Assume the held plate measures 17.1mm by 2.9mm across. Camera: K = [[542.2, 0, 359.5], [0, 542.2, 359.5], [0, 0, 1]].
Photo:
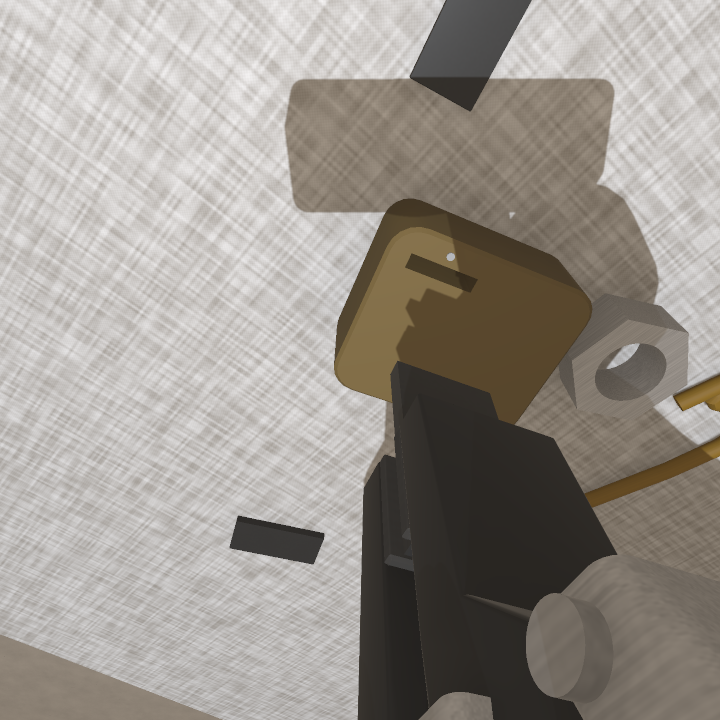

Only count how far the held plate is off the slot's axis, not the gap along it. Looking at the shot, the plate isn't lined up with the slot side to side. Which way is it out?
Left
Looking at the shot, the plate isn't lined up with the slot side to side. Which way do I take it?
Right
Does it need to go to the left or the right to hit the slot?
right
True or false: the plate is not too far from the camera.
True
